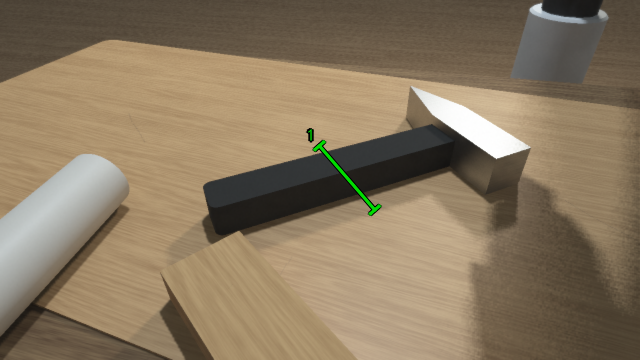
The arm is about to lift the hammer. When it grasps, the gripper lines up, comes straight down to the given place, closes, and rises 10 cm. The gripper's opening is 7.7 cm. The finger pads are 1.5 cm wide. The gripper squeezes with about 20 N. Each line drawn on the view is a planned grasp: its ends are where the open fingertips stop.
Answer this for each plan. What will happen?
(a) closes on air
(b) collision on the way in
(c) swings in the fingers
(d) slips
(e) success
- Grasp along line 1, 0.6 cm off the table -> c
